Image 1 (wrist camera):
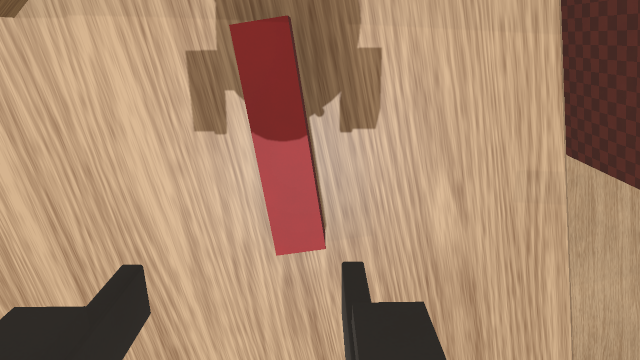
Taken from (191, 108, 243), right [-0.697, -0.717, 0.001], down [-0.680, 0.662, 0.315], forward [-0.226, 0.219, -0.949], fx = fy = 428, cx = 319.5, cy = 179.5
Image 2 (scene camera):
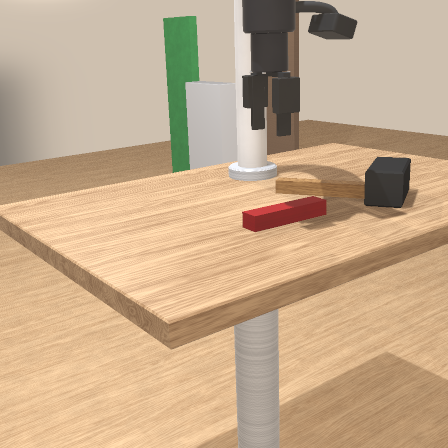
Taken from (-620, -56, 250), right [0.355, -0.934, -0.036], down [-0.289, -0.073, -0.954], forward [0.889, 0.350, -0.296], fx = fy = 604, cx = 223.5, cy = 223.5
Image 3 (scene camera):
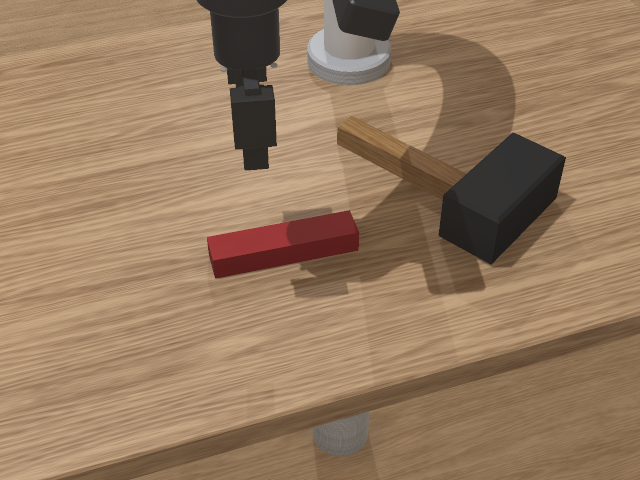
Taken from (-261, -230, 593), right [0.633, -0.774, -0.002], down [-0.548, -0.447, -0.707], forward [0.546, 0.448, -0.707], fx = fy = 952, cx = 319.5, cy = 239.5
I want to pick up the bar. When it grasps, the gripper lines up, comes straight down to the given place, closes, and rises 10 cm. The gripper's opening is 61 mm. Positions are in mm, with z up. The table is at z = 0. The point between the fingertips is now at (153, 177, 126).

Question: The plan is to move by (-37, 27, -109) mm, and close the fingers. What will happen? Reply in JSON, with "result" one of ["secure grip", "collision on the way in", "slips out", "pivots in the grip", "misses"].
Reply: {"result": "secure grip"}

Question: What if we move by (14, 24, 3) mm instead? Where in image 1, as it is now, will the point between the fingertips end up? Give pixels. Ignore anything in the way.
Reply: (159, 311)
